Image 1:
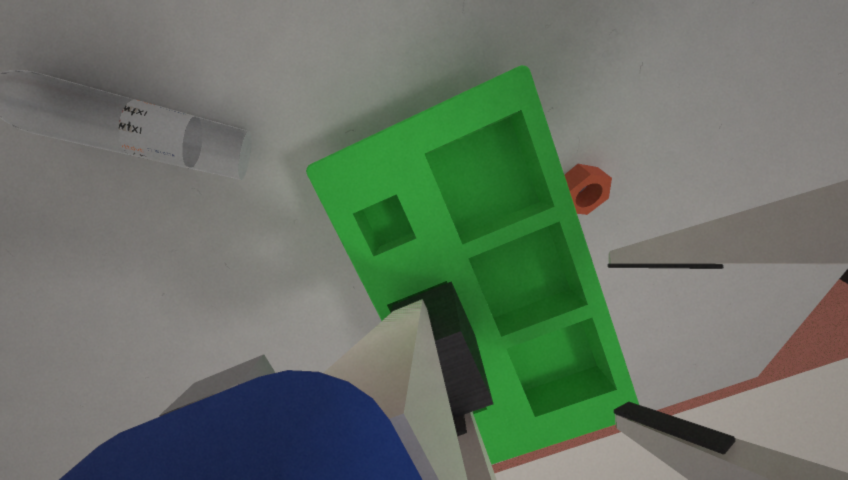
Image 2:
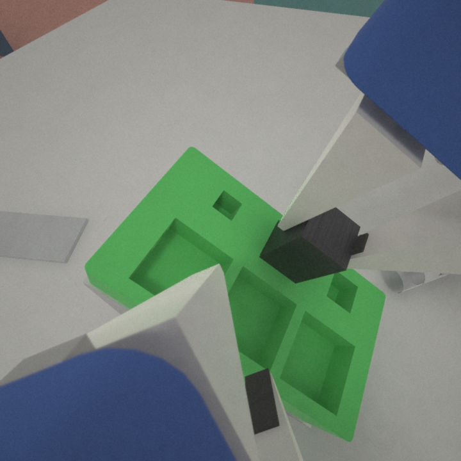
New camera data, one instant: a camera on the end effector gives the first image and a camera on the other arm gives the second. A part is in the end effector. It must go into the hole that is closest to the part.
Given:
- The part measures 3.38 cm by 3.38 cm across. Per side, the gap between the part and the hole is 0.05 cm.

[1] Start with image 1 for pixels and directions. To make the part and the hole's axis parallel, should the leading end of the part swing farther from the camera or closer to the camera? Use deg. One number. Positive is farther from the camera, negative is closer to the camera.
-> 0.0

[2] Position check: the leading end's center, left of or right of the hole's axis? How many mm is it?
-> 2.8 mm right

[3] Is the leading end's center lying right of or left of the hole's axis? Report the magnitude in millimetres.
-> 2.8 mm right

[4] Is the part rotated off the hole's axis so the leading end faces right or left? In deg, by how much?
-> 0.0°

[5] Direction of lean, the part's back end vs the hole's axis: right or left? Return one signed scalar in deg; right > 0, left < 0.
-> 0.0

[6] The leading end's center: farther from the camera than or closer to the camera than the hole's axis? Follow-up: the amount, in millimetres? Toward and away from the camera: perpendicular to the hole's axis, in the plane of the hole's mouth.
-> 0.7 mm closer
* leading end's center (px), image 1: x=434, y=320
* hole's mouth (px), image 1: x=429, y=320
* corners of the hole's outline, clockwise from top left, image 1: x=386, y=304, x=446, y=280, x=471, y=335, x=413, y=357
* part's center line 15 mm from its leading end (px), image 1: x=434, y=334
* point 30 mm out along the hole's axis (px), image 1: x=429, y=353
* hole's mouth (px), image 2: x=287, y=249
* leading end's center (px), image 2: x=286, y=252
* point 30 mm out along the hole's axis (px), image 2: x=312, y=238
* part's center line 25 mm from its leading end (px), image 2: x=306, y=242
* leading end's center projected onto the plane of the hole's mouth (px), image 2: x=285, y=252
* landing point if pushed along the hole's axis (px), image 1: x=434, y=319
